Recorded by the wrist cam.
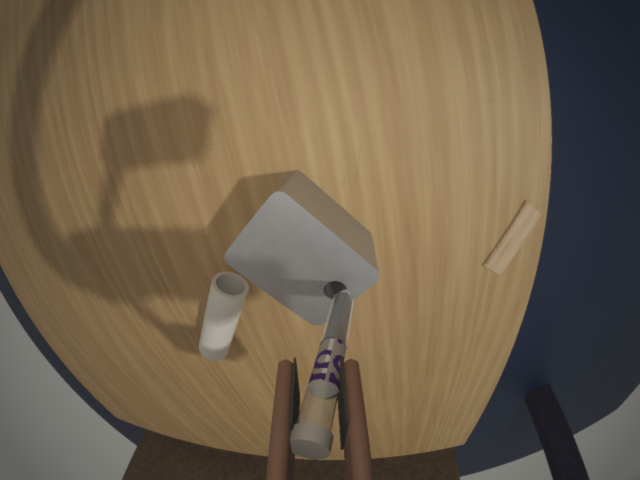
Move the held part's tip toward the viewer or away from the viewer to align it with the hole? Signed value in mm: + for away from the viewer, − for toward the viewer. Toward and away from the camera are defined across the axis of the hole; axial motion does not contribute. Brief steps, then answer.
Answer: Leading end at (345, 291), hole at (335, 290)
Gap along the axis ≈ 1.6 mm
Pushed straight in, it lands at (345, 289)
Its miss has a component of 1.5 px toward the viewer
Scale that way ≈ 1.64 px/mm
Offset = 1.5 / 1.64 = 0.9 mm
=> 0.9
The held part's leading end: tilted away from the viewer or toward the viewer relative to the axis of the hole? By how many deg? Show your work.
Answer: If it were straight, the held part would be seen about 37° from end-on
It's seen about 31° from end-on
Its tail end leans 37 - 31 = 6° toward the viewer, so its leading end points away from the viewer
=> away, 6 degrees
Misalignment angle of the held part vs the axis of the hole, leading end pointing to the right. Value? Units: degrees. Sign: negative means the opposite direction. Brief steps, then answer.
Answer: Leading end at (345, 291)
50 mm back along its center line: (328, 366)
If it were straight, that would be at (343, 379)
The difference has a component of 15.2 px to the left
At about 3.02 px/mm, that's 15.2 / 3.02 = 5.0 mm
Its tail end leans asin(5.0 / 50) = 6° that way, so its leading end points to the right
=> 6
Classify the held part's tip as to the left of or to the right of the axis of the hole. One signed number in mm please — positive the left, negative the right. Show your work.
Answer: Leading end at (345, 291), hole at (335, 290)
Gap along the axis ≈ 1.6 mm
Pushed straight in, it lands at (345, 289)
Its miss has a component of 10.0 px to the right
Scale that way ≈ 2.07 px/mm
Offset = 10.0 / 2.07 = 4.8 mm
=> -4.8
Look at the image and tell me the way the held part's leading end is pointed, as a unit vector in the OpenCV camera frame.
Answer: [0.19, -0.33, 0.93]
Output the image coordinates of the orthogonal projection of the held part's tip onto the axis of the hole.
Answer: (335, 292)
